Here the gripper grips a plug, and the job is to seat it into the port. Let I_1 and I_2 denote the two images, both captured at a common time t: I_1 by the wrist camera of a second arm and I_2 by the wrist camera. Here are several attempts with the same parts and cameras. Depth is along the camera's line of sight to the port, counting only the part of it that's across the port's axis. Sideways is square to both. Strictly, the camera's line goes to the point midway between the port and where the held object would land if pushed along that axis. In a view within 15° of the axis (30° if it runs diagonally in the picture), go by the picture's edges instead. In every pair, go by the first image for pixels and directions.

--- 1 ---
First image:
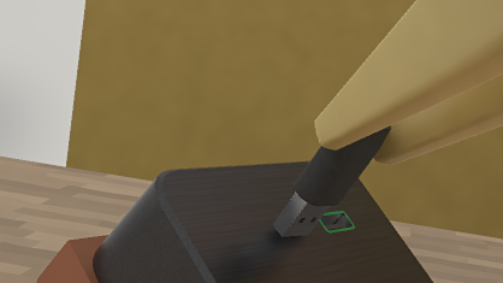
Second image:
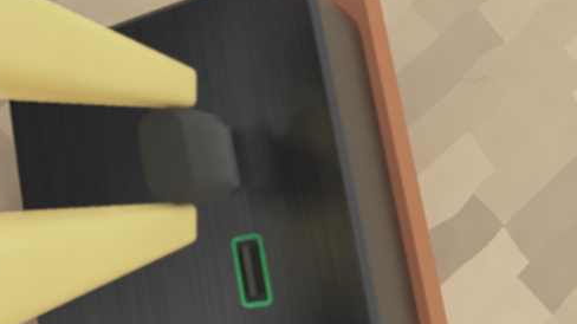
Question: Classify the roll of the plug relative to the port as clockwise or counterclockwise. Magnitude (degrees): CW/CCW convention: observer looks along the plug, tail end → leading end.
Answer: 1 degree clockwise

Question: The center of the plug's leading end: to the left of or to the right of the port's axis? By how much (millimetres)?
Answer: 7 mm left

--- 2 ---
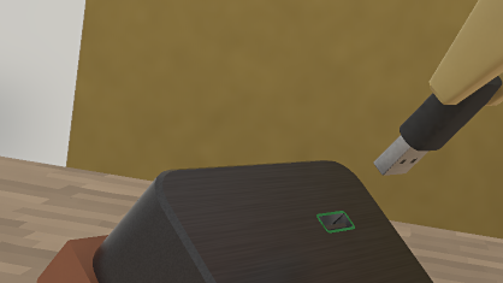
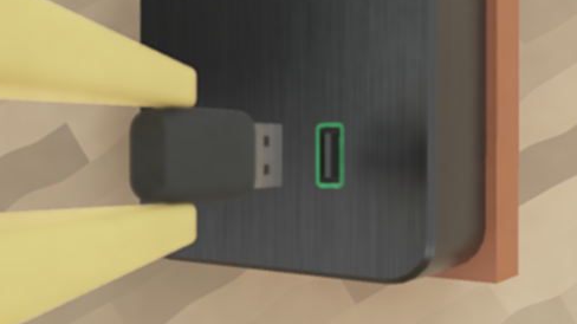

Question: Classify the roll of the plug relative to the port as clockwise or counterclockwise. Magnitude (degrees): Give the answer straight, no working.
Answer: 0 degrees

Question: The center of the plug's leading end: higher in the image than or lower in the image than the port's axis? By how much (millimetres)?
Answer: 0 mm

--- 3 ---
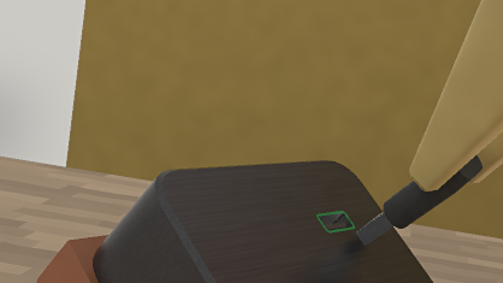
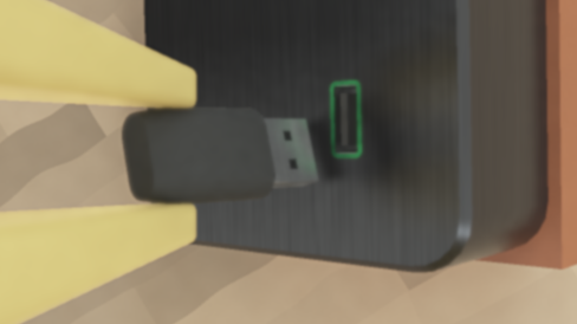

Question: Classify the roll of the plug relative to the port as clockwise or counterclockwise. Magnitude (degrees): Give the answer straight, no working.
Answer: 16 degrees counterclockwise

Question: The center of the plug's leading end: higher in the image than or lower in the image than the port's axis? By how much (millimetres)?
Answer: 8 mm lower

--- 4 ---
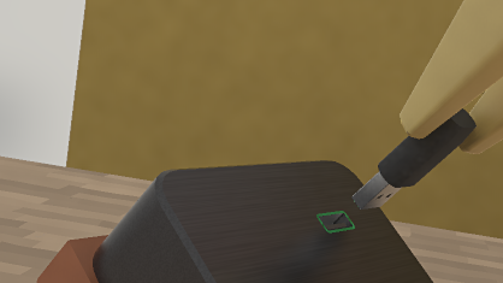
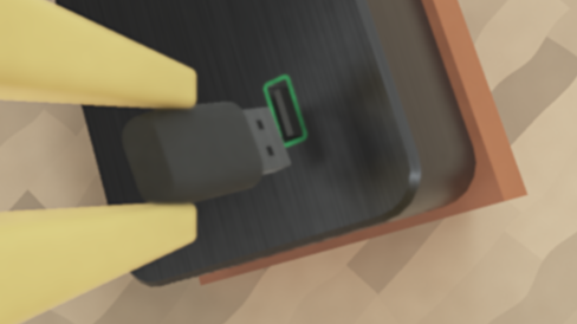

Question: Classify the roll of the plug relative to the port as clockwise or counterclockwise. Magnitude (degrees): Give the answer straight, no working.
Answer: 2 degrees counterclockwise

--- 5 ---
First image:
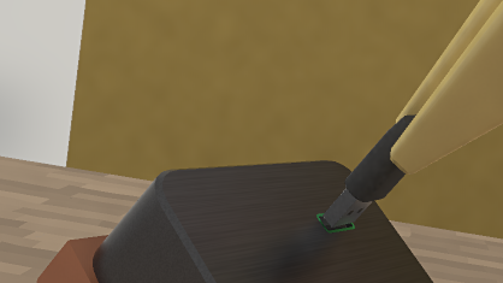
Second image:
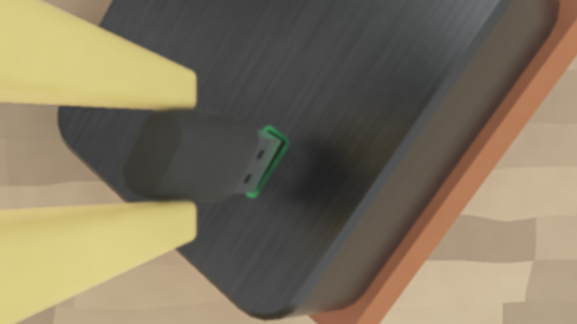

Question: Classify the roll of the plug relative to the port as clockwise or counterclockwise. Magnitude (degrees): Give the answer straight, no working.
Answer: 4 degrees counterclockwise

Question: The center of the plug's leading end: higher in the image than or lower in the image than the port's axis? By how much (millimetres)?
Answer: 0 mm

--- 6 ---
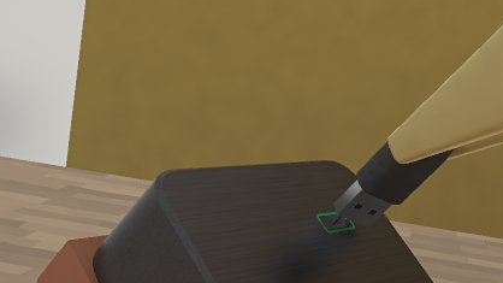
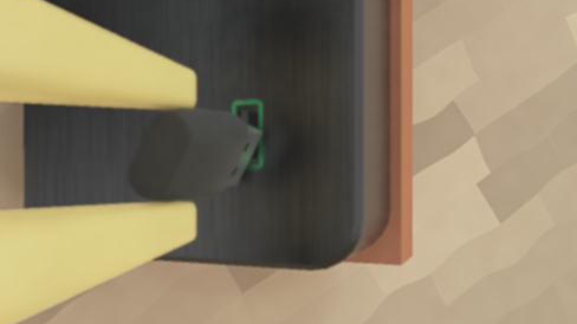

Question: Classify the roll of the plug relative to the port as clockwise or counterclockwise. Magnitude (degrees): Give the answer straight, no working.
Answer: 28 degrees clockwise

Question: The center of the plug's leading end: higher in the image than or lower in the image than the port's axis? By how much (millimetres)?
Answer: 2 mm lower
